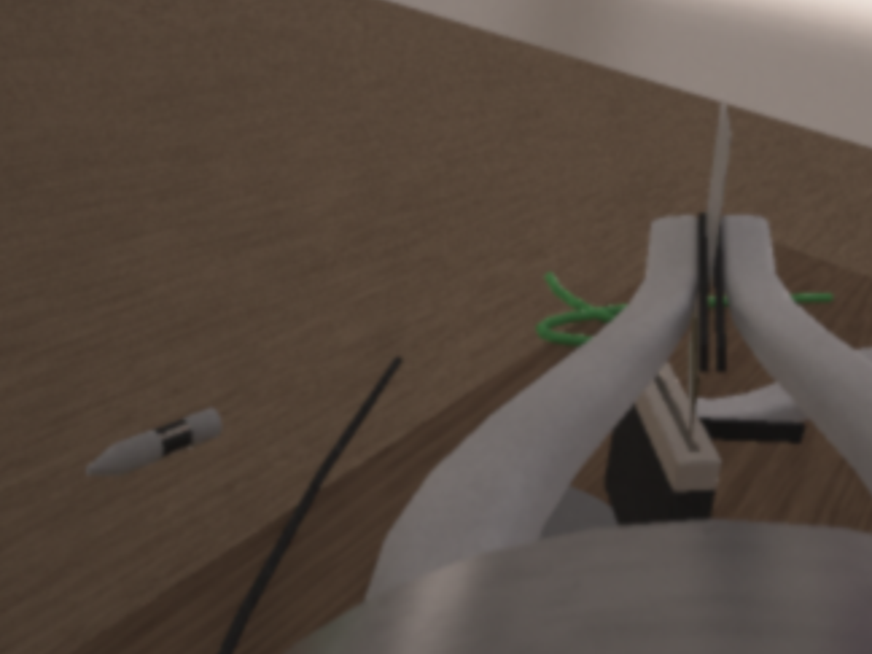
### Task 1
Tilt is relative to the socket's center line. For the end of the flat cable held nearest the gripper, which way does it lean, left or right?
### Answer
left

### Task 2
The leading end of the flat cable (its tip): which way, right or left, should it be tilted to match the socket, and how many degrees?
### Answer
Left, 2°

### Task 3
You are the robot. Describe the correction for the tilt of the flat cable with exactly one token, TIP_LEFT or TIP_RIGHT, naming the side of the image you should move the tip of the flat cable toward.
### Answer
TIP_LEFT

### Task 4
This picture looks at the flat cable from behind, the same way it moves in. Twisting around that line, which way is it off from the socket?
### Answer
Clockwise.

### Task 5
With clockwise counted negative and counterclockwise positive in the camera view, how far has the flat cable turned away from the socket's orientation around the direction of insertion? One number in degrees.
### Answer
-18°

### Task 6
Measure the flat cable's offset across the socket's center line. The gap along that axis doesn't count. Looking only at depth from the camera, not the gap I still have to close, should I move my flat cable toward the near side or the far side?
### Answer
Toward the far side.

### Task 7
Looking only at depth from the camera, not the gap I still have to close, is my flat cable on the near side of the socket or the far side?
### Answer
It's on the near side.

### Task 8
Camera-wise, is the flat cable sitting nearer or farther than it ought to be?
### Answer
nearer

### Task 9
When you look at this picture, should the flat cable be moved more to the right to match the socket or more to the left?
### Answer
left

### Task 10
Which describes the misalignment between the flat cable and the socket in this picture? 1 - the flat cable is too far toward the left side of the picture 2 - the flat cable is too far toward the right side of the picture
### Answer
2

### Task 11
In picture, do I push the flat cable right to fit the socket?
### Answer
No
